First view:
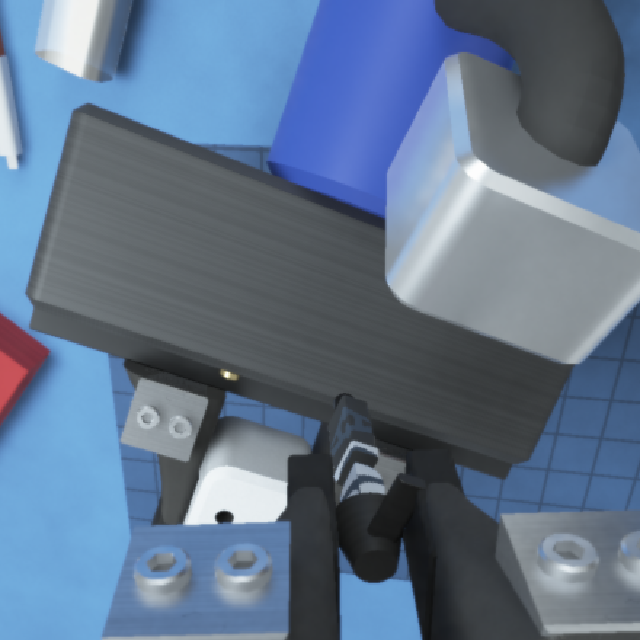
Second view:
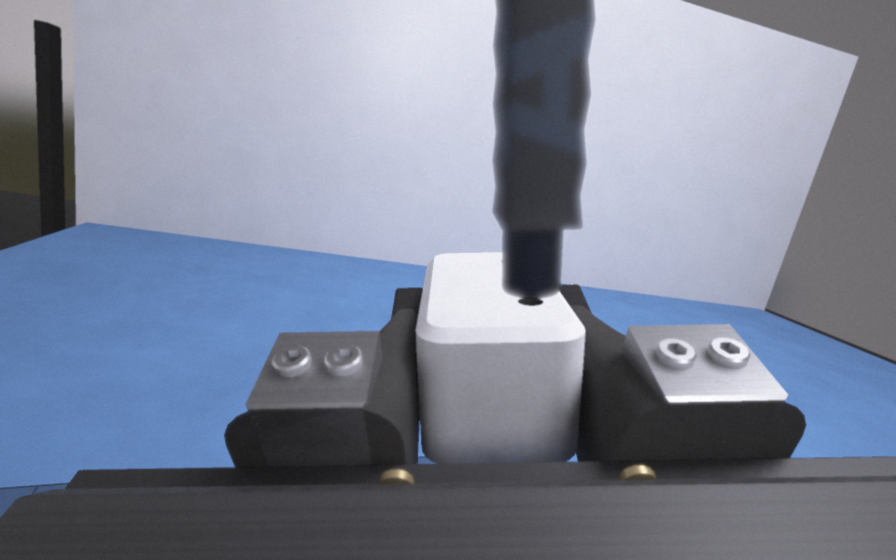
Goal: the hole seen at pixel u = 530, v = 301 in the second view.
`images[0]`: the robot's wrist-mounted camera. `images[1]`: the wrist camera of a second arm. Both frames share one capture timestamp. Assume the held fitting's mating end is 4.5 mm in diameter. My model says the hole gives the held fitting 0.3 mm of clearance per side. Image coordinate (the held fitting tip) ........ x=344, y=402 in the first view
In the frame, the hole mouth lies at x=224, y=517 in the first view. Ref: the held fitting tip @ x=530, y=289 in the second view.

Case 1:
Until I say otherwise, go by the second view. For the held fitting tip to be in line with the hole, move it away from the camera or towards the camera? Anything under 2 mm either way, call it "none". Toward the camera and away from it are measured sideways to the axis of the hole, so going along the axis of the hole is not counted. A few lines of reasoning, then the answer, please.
The second view: tip at x=530, y=289, hole at x=530, y=301
The first view: tip at x=344, y=402, hole at x=224, y=517
Let g be the gap along the axis, d the offset away from the second view's camera, and s the offset to the right in the second view
s ≈ 0.0 mm
In the second view it looks 1.0 mm out along the axis: 0.94 g + 0.34 d = 1.0
In the first view it looks -24.9 mm out along the axis: 0.63 g + 0.7 d - 0.33 s = -24.9
Solving: g = 20.7 mm, d = -54.2 mm
Final answer: away
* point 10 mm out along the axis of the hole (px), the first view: x=222, y=543
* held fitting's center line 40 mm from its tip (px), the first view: x=368, y=527
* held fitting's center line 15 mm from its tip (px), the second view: x=536, y=83
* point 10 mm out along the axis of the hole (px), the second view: x=532, y=252
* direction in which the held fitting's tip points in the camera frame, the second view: [0.02, 0.95, 0.30]
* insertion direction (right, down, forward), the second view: [0.02, 0.96, 0.29]
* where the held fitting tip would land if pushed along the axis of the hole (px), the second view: x=524, y=497
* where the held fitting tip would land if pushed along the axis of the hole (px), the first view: x=336, y=358
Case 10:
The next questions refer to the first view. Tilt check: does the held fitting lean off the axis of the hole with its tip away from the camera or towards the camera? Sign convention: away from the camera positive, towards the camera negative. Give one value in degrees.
0
